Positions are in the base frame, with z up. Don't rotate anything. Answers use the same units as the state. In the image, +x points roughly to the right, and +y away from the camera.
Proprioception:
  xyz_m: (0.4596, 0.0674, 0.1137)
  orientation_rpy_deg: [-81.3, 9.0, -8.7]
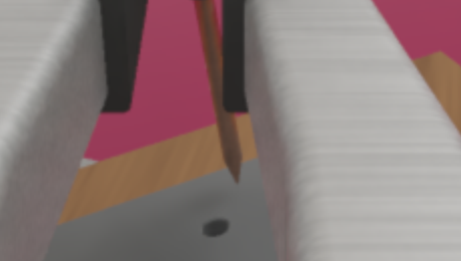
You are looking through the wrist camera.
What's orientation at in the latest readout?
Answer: [-81.3, 9.0, -8.7]
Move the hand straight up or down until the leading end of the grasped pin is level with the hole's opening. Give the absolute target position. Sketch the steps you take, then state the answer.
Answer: Now at (0.4596, 0.0674, 0.1137)
Move by (0.0000, 0.0000, -0.0013)
x: 0.4596 + 0.0000 = 0.4596
y: 0.0674 + 0.0000 = 0.0674
z: 0.1137 - 0.0013 = 0.1124
Answer: (0.4596, 0.0674, 0.1124)
